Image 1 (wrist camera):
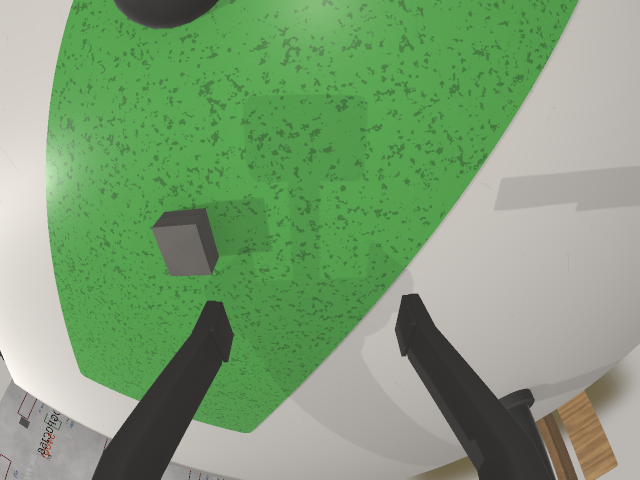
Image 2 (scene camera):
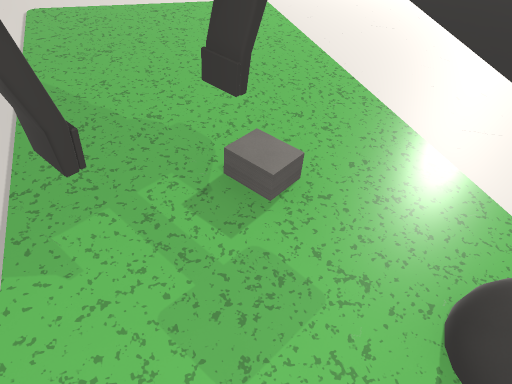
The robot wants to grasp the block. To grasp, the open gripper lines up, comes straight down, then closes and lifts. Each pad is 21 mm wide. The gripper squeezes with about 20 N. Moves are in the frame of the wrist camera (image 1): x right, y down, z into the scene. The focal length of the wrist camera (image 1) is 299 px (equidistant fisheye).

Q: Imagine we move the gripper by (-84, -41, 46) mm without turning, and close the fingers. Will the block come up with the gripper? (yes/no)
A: yes

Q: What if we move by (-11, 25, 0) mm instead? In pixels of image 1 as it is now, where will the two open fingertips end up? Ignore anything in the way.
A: (209, 371) and (370, 369)

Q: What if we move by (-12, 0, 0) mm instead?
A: (202, 317) and (370, 313)
